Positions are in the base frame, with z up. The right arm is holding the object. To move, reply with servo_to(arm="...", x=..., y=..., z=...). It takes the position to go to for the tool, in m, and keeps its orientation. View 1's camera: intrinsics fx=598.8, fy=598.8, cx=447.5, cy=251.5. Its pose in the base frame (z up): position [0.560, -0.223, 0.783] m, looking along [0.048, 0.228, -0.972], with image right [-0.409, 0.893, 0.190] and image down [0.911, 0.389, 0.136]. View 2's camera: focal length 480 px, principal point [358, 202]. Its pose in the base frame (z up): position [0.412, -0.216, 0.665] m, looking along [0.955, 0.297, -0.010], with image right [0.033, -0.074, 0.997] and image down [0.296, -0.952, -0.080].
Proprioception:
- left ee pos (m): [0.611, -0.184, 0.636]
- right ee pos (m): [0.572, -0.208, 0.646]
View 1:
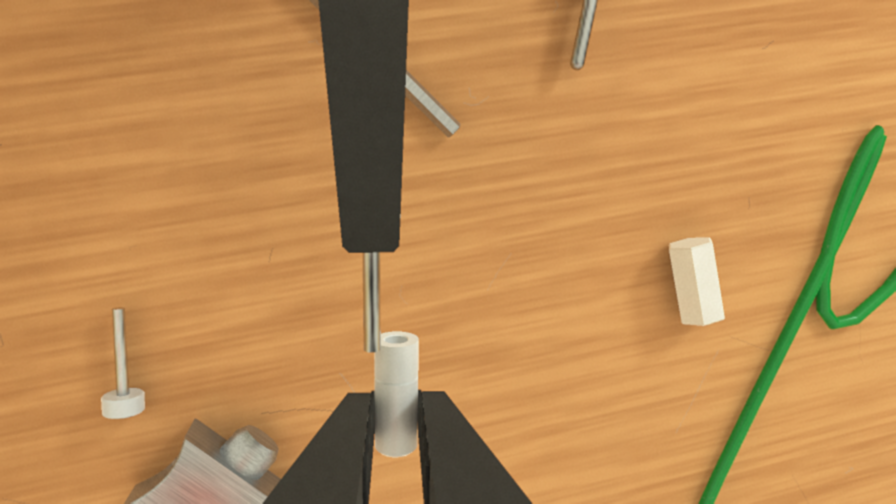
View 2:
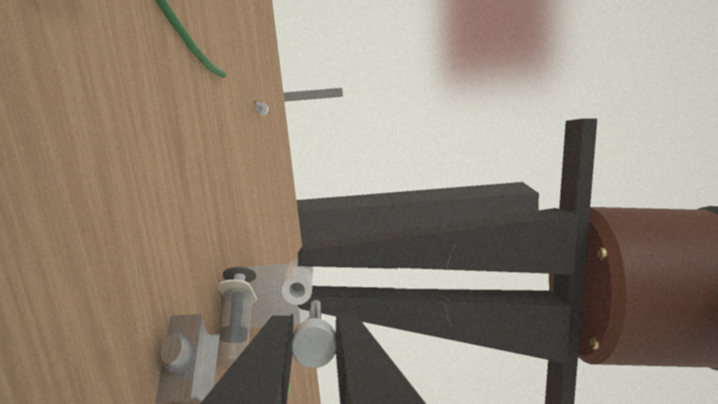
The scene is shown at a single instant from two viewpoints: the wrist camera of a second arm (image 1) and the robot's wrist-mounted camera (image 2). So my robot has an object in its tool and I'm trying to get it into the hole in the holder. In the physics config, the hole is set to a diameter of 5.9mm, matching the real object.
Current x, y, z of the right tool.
[0.572, -0.208, 0.646]
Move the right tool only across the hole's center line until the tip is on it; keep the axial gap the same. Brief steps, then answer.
Now at [0.572, -0.208, 0.646]
Move by [-0.003, 0.006, -0.006]
x: 0.572 - 0.003 = 0.569
y: -0.208 + 0.006 = -0.202
z: 0.646 - 0.006 = 0.640
=> servo_to(arm="right", x=0.569, y=-0.202, z=0.640)
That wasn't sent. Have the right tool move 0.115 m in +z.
servo_to(arm="right", x=0.572, y=-0.208, z=0.761)
